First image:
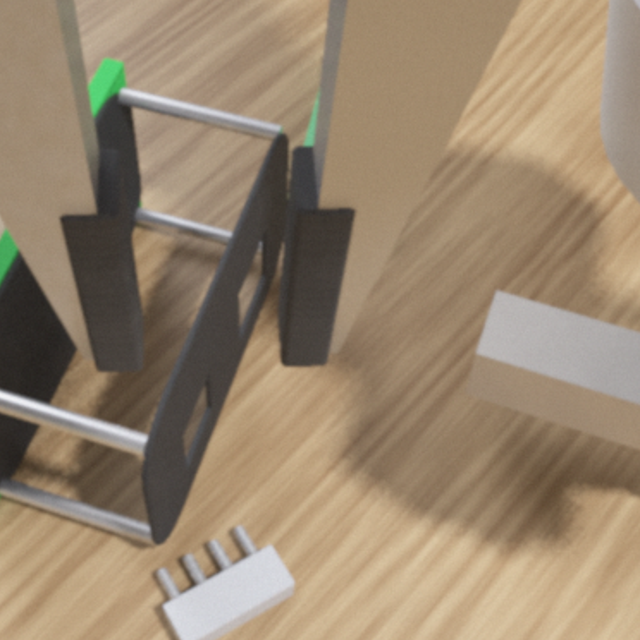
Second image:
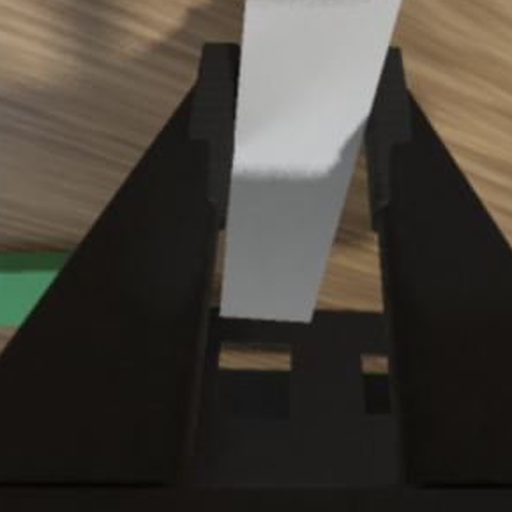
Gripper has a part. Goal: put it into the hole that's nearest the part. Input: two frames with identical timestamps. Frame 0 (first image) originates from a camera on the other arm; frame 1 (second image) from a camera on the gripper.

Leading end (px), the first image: (480, 342)
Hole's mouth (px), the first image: (253, 285)
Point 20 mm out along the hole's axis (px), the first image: (318, 303)
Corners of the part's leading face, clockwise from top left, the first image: (496, 290), (484, 332), (464, 393), (475, 353)
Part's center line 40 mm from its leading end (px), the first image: (626, 387)
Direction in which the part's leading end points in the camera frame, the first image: [-0.93, -0.29, 0.25]
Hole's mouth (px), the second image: (253, 378)
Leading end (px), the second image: (267, 278)
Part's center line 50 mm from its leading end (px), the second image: (292, 139)
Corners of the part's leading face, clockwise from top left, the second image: (229, 239), (309, 246), (310, 322), (219, 316)
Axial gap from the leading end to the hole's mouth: 67.1 mm
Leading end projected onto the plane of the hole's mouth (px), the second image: (259, 396)
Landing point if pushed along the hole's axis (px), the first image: (251, 279)

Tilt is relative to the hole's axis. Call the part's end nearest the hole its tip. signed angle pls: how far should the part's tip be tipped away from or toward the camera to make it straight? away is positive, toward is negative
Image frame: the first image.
-2.7°

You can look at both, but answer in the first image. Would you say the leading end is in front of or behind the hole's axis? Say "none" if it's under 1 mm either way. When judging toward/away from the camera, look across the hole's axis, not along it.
In front

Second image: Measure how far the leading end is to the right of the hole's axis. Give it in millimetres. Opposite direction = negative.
2.1

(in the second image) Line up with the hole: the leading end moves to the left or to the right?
Left

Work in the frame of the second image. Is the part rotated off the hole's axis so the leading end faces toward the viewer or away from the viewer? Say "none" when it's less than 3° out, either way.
none
